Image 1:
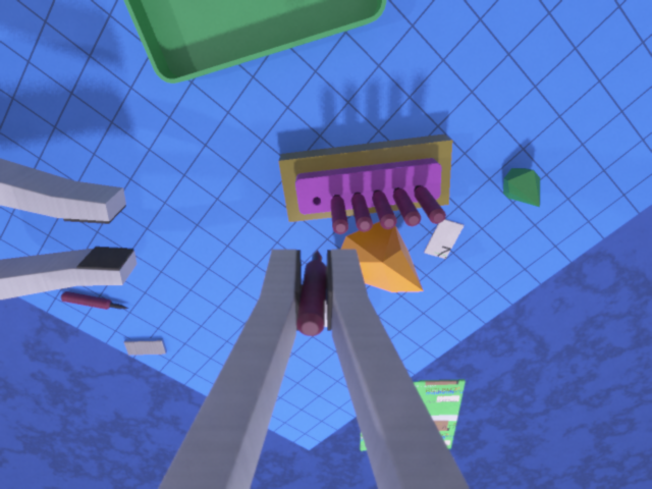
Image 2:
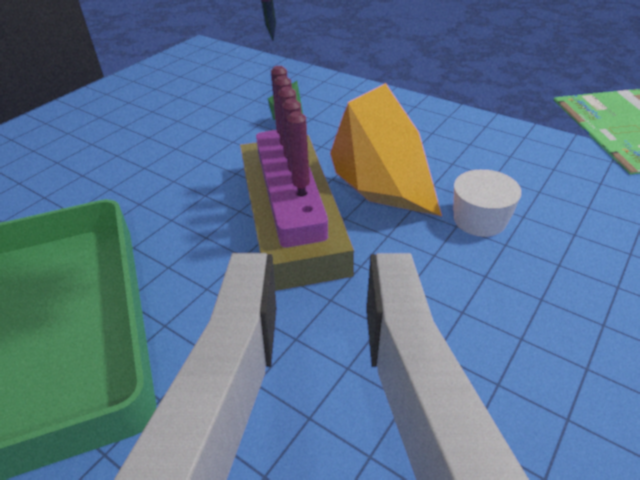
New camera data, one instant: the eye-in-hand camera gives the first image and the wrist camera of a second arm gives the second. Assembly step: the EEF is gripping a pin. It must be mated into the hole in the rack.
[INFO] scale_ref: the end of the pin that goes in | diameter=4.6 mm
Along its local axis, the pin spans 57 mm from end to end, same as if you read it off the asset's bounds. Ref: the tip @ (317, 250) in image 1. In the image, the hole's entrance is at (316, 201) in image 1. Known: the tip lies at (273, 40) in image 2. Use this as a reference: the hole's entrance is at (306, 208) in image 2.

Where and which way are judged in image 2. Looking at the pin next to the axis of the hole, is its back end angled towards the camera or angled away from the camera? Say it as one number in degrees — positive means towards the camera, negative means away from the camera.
2.5
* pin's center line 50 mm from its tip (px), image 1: (311, 316)
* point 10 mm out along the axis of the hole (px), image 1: (316, 206)
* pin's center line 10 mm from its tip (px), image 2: (269, 14)
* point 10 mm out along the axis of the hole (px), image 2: (305, 192)
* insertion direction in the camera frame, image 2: [0.03, 0.73, 0.68]
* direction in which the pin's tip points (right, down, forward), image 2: [0.08, 0.69, 0.72]
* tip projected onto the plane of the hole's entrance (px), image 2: (289, 209)
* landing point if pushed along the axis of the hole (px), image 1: (317, 188)

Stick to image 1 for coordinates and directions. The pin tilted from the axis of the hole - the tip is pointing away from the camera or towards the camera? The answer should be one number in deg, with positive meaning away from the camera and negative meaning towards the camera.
3.1

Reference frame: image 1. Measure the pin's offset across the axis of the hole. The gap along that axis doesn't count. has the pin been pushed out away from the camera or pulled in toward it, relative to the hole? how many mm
pulled in toward the camera, 9 mm

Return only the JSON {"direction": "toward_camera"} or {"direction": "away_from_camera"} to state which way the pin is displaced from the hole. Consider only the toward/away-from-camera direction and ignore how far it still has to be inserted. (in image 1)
{"direction": "toward_camera"}
